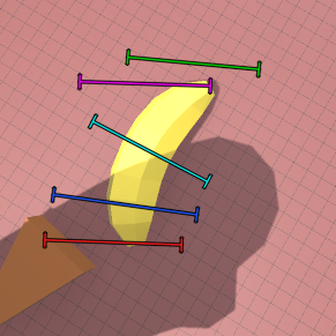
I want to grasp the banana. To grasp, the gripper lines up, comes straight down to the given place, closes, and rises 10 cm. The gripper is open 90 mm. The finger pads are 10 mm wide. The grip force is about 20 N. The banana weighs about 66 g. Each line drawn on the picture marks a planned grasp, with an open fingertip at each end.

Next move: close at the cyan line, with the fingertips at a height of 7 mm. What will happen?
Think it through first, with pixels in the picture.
Open fingertips: [92, 121] and [207, 181]
Way in: clear.
The fingers overlap it by 23 mm from their tips.
Width at the pads: 34 mm
Once gripped, the pads press on it head-on.
Weight: about 66 g
Center of mass: [151, 155], 4 mm horizontally from the middle of where it's gripped
The pads can hold that.
Answer: It's held firmly, and lifts cleanly.
